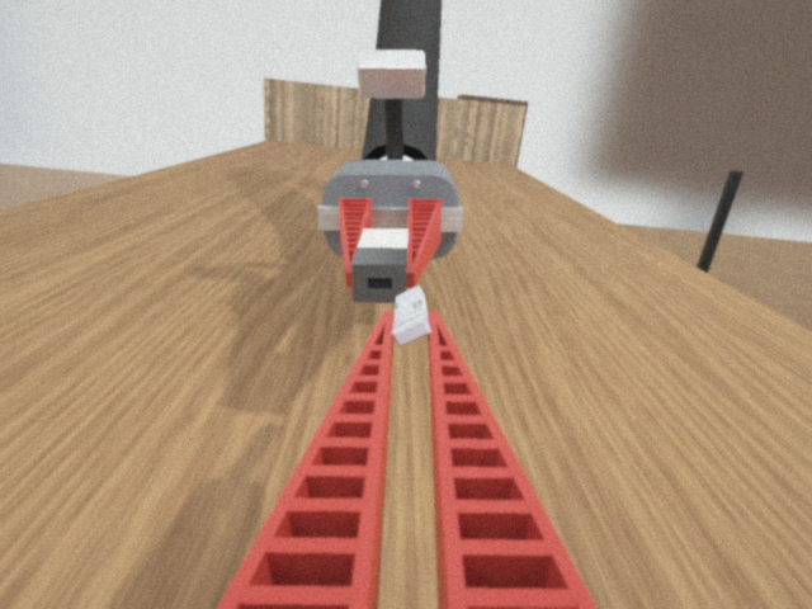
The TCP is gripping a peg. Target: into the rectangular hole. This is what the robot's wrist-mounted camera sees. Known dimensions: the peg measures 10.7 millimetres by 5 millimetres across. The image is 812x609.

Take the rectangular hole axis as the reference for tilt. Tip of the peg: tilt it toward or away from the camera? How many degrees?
Toward, 12°

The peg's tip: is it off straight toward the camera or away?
Away, by 12°.

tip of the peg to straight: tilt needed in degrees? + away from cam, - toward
-12°

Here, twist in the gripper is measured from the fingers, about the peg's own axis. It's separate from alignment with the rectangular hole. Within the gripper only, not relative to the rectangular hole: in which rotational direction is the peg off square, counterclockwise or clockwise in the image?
Counterclockwise

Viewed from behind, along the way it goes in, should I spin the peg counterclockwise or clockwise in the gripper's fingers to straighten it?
clockwise

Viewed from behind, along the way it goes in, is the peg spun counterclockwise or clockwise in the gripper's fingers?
counterclockwise

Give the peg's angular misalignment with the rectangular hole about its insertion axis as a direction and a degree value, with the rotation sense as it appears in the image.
anticlockwise 26 deg

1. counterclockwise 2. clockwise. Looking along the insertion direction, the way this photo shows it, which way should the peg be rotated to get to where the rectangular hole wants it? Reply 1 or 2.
2

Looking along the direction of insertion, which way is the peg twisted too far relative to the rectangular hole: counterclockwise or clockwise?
counterclockwise

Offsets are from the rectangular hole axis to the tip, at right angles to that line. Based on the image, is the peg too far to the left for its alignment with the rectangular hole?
No

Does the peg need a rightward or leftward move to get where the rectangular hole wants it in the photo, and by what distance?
Leftward, 13.6 mm

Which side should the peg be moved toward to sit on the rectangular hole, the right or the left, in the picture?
left
